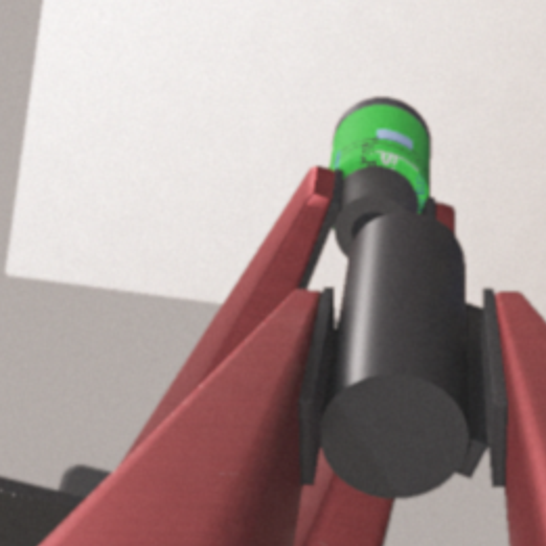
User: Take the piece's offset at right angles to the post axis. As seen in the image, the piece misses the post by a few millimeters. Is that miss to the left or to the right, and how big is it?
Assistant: To the right, 5.2 mm
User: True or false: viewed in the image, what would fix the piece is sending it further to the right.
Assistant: False
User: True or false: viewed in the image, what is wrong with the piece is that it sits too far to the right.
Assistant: True
